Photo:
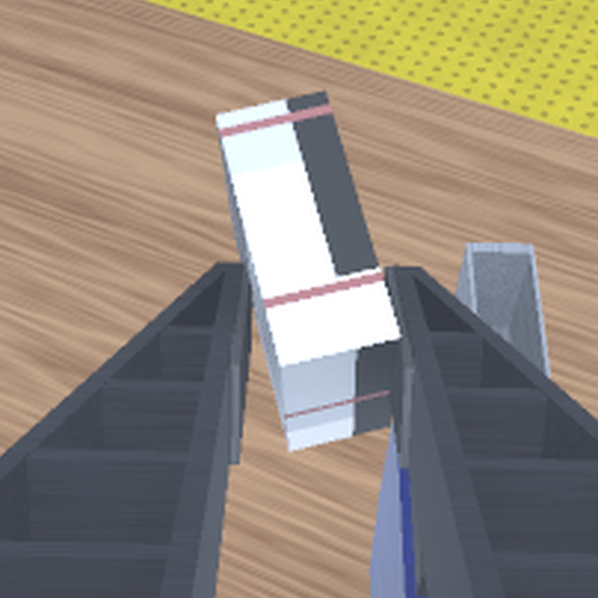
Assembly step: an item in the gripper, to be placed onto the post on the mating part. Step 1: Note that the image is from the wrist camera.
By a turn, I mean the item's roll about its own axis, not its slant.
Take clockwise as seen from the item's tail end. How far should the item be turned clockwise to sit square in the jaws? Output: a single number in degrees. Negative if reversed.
15
